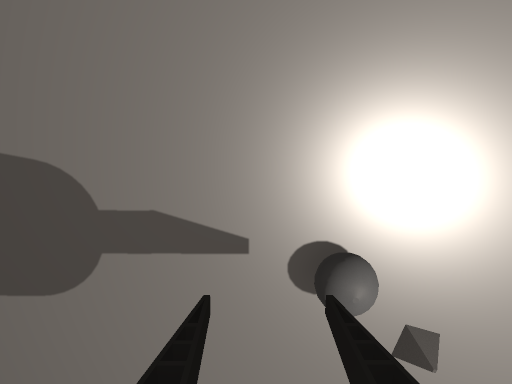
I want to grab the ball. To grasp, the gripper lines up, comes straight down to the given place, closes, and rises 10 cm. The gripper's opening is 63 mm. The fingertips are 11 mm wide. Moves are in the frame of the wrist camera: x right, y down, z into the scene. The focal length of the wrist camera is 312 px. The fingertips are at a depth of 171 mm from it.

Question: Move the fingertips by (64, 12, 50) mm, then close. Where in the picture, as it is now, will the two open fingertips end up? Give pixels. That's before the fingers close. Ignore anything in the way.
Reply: (310, 296) and (399, 296)

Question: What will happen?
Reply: It's held firmly, and lifts cleanly.

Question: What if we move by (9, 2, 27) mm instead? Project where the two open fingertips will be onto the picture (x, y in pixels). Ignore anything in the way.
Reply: (230, 291) and (330, 291)
